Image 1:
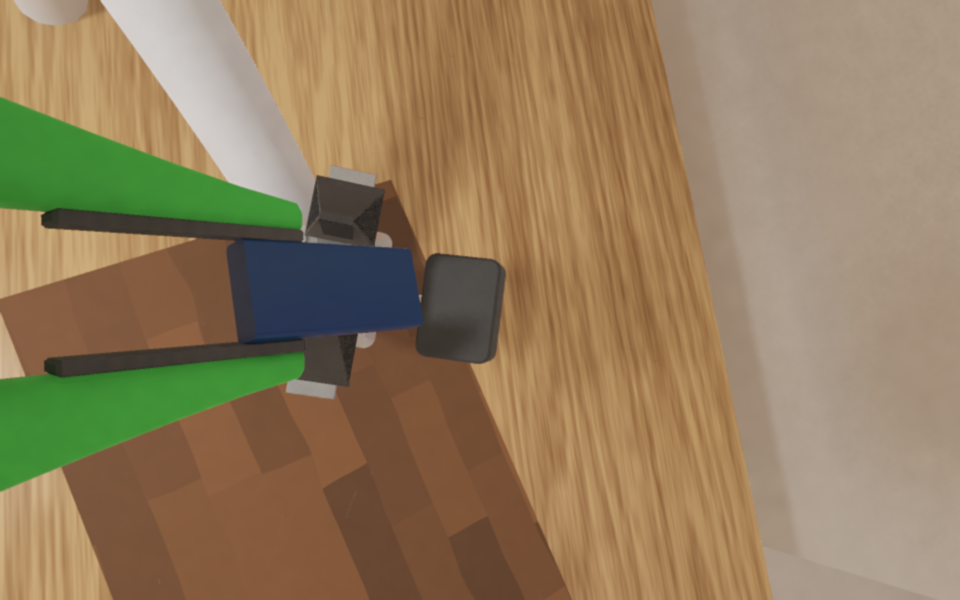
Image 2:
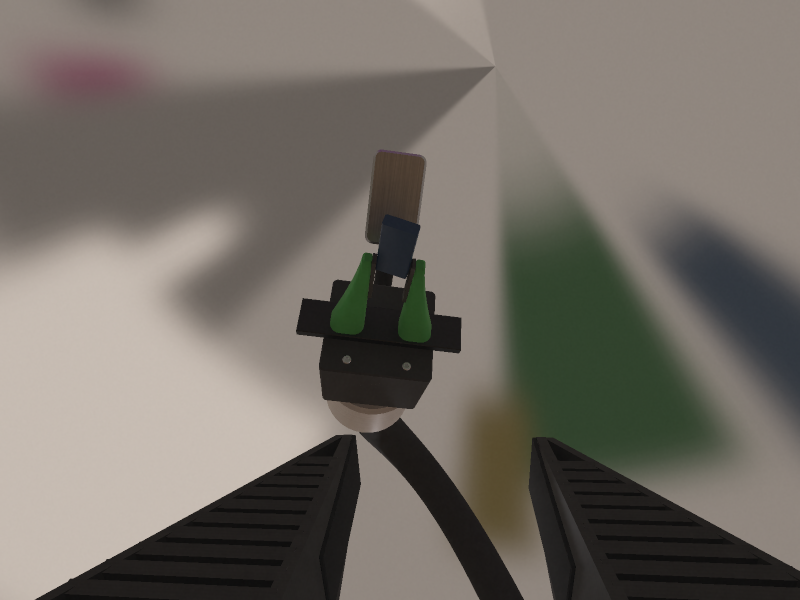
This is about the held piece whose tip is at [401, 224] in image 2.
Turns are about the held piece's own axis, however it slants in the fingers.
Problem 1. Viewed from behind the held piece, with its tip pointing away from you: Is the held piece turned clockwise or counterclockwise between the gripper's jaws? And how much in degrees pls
13° counterclockwise
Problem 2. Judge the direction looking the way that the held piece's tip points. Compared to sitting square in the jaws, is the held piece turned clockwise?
No
